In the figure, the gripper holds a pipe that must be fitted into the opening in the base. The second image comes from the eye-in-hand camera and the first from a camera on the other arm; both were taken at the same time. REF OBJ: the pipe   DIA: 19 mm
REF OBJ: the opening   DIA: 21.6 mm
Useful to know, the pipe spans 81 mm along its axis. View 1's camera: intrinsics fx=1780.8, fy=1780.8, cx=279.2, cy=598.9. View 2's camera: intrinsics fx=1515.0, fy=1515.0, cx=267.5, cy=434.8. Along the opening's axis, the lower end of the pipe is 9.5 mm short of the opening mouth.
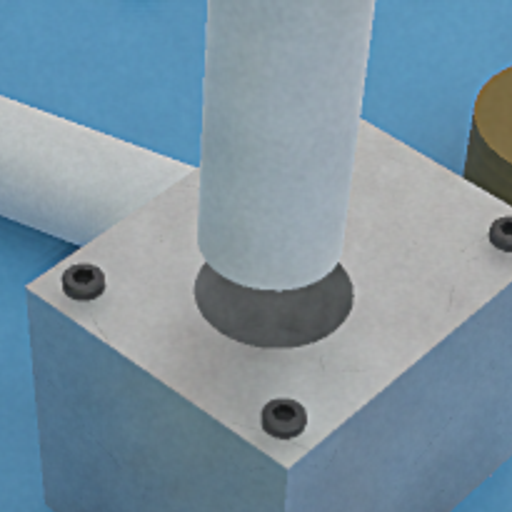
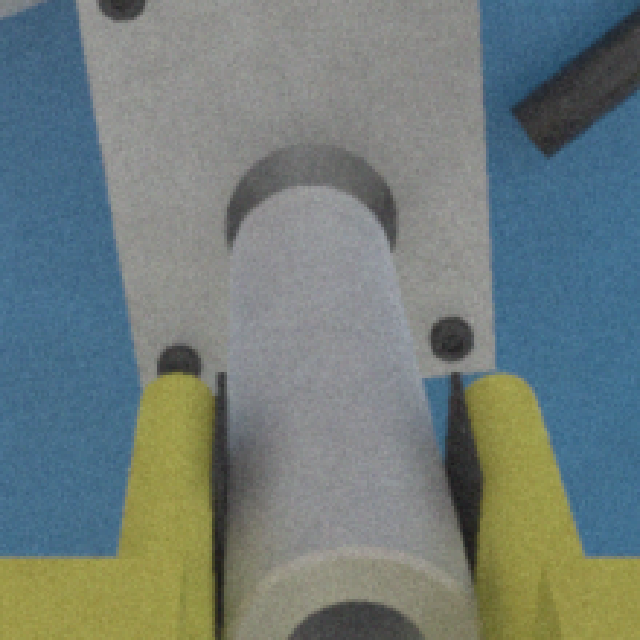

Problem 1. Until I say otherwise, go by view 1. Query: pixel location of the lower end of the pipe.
[270, 239]
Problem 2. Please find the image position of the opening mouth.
[274, 291]
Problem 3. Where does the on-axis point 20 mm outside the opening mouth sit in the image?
[281, 174]
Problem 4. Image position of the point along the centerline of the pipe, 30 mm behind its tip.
[287, 43]
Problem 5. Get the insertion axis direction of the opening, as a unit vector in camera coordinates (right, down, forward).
[-0.05, 0.60, 0.80]
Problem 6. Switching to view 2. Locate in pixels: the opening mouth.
[311, 227]
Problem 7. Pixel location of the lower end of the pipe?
[310, 262]
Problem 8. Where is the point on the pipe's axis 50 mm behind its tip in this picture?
[332, 458]
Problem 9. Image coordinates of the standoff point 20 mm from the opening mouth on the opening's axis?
[315, 289]
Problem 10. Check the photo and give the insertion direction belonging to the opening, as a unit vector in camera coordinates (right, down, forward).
[0.00, -0.47, 0.88]
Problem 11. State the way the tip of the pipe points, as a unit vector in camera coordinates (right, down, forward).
[-0.01, -0.46, 0.89]
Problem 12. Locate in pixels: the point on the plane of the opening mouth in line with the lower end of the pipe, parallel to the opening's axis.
[308, 234]
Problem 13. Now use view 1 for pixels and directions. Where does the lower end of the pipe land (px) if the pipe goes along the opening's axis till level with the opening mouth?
[267, 292]
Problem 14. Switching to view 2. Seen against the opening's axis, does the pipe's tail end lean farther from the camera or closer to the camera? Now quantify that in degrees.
Closer, 1°
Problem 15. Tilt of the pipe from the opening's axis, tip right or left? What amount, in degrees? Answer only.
Left, 1°
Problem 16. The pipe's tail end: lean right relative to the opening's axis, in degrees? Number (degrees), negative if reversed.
1
